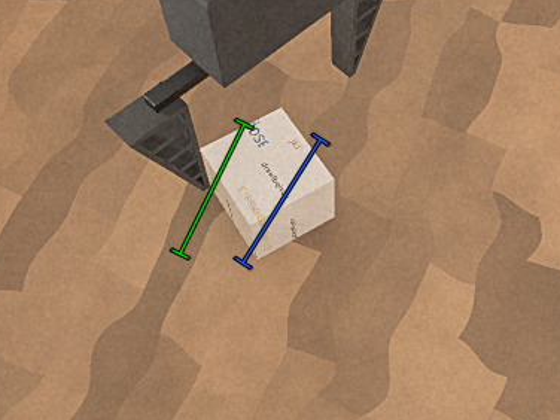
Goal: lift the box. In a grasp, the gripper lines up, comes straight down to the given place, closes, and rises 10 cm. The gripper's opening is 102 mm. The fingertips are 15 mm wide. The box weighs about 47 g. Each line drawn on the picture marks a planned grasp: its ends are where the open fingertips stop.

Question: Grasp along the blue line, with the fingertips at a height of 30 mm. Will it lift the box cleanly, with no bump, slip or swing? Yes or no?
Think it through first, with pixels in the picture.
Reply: Open fingertips: [242, 262] and [320, 139]
Way in: clear.
The fingers overlap it by 18 mm from their tips.
Width at the pads: 72 mm
Once gripped, the pads press on it about 15° from head-on.
Weight: about 47 g
Center of mass: [269, 183], 18 mm horizontally from the middle of where it's gripped
The pads can hold that.
Answer: Yes
